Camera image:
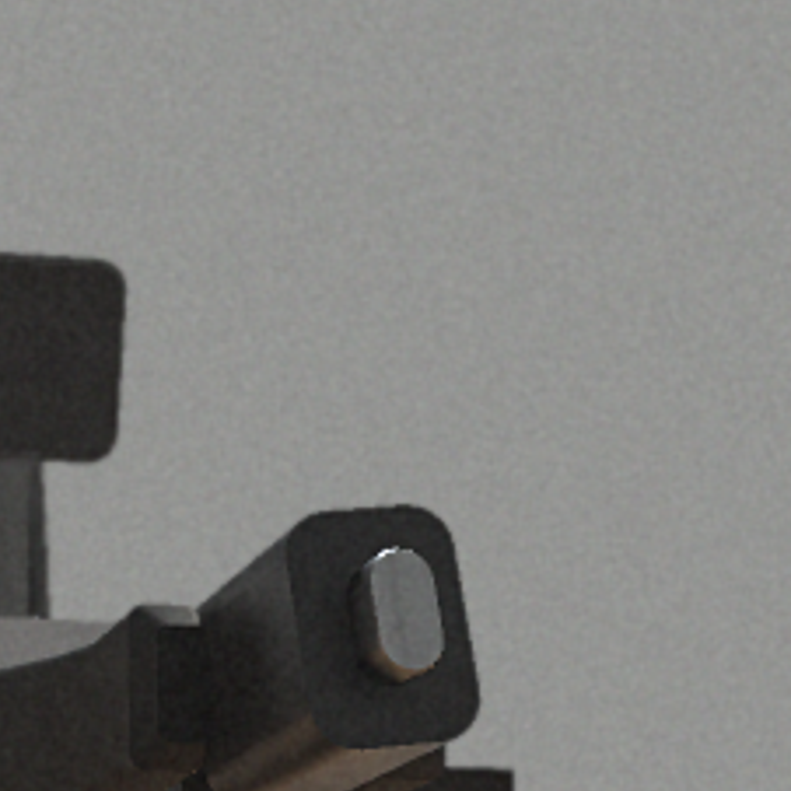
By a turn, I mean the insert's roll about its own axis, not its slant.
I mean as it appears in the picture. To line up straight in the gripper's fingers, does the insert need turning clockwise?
Yes
